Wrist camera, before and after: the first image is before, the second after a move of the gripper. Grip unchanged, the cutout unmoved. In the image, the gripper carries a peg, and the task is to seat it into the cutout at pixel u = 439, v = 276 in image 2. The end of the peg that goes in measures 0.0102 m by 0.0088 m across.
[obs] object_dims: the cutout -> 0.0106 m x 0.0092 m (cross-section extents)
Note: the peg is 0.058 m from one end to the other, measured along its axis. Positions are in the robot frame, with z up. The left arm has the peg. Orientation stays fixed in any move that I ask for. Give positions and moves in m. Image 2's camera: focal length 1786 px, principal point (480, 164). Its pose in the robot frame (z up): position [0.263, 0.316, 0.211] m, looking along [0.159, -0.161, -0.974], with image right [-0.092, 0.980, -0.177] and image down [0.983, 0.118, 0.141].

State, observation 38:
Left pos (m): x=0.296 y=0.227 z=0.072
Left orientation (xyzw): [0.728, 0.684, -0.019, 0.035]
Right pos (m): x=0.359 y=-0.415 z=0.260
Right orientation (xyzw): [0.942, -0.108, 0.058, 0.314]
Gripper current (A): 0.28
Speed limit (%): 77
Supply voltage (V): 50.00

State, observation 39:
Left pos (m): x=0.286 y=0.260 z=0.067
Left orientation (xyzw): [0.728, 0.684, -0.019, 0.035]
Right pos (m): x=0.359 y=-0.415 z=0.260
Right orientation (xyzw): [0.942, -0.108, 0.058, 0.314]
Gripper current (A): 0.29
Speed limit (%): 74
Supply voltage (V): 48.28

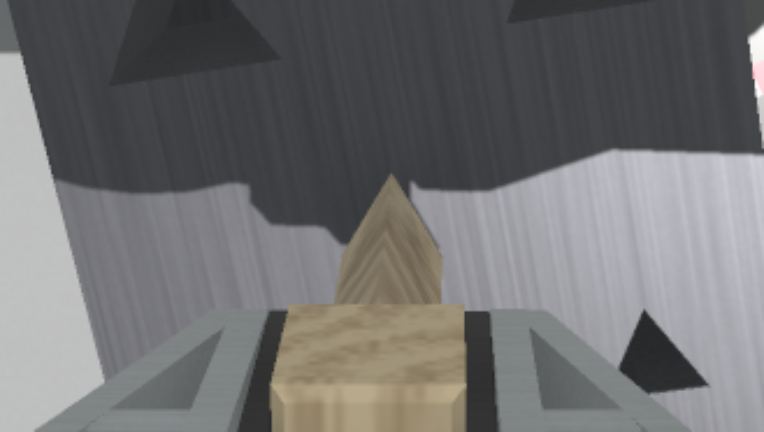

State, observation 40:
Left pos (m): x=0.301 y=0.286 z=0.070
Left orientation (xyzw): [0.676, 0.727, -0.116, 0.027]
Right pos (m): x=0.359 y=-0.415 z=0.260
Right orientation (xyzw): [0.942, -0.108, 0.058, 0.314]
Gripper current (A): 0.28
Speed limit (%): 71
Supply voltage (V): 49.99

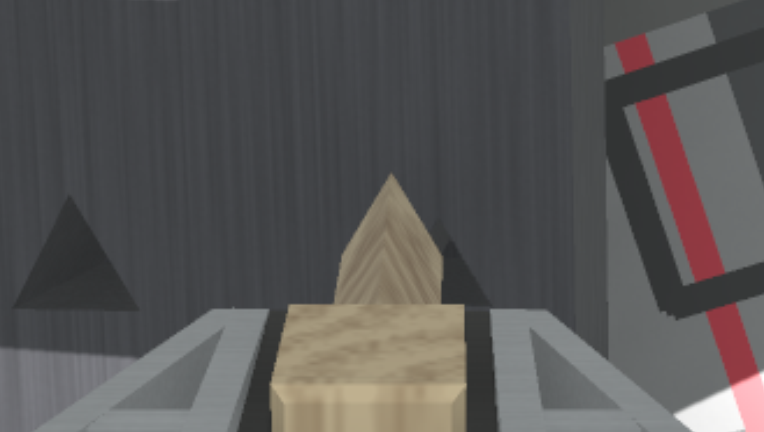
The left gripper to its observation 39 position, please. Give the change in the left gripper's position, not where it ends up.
x=-0.015 y=-0.026 z=-0.003
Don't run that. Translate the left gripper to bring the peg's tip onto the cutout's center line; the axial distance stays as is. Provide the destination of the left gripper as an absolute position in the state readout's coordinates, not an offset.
x=0.307 y=0.290 z=0.070
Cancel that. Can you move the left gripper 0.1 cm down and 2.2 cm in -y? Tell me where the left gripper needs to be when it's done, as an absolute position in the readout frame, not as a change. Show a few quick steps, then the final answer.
Now at x=0.301 y=0.286 z=0.070
Move by x=0.000 y=-0.022 z=-0.001
x: 0.301 + 0.000 = 0.301
y: 0.286 - 0.022 = 0.264
z: 0.070 - 0.001 = 0.069
So: x=0.301 y=0.264 z=0.069
